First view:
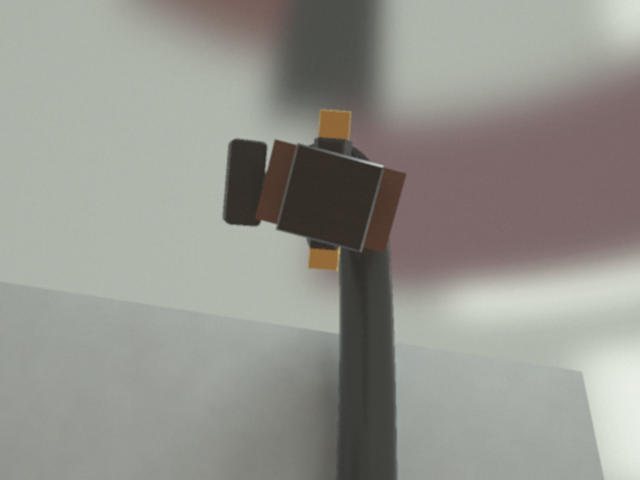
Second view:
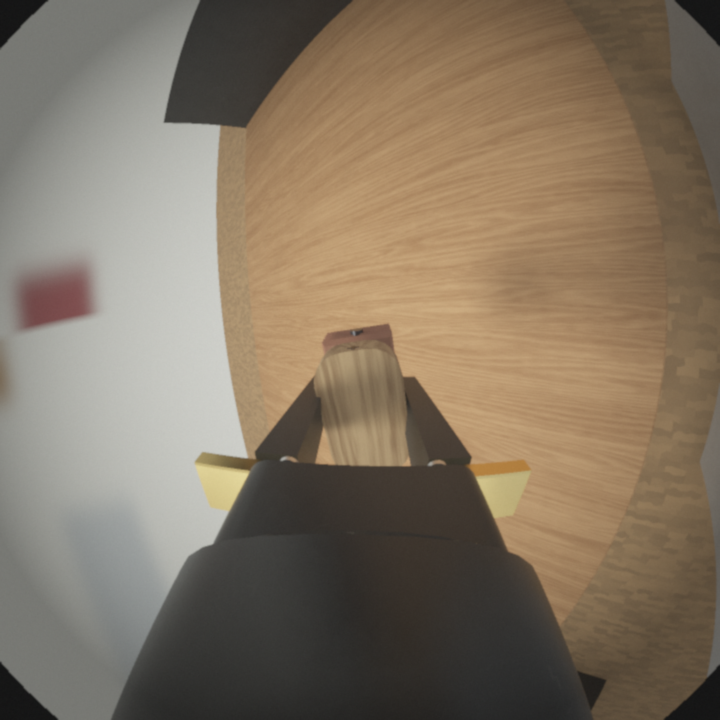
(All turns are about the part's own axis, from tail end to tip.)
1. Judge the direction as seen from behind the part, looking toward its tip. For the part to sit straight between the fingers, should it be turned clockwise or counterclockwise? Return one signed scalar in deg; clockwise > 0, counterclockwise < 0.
+10.0
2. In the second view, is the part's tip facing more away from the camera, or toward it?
Away
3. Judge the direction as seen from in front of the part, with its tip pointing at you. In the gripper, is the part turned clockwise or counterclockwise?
Clockwise
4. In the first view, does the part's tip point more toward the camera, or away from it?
Toward
